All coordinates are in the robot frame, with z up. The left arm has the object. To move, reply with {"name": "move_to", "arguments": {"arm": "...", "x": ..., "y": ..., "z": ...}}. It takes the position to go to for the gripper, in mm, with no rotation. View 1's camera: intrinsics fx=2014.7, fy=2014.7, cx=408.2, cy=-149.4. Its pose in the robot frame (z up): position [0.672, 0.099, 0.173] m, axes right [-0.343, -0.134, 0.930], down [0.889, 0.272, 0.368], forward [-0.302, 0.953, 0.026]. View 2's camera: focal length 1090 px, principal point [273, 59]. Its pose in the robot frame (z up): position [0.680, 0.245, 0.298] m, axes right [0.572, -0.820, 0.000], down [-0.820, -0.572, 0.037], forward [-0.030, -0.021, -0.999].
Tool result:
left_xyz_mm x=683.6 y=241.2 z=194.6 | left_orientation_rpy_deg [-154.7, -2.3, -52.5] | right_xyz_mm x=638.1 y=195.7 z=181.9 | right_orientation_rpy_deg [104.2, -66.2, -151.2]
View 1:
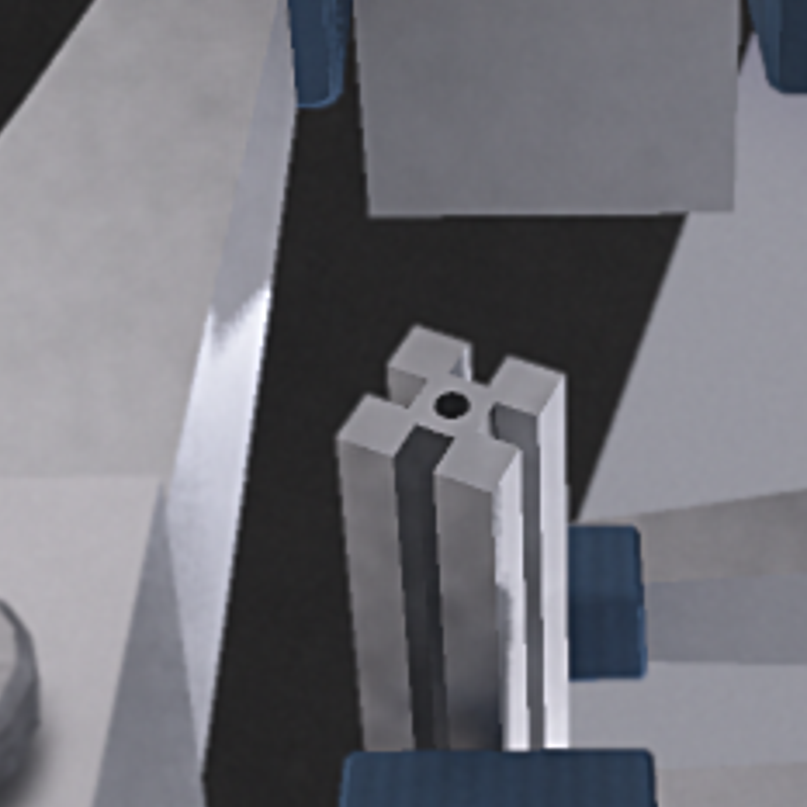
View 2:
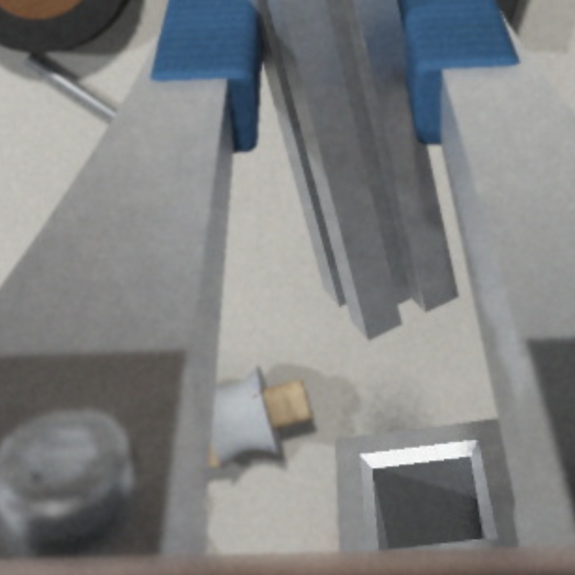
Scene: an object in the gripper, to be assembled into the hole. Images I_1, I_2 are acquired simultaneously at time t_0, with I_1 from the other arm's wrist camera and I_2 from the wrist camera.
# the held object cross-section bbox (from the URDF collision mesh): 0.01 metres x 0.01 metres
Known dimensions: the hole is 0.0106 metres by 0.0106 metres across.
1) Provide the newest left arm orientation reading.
[-154.7, -2.3, -52.5]

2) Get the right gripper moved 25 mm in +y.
{"name": "move_to", "arguments": {"arm": "right", "x": 638.1, "y": 220.7, "z": 181.9}}
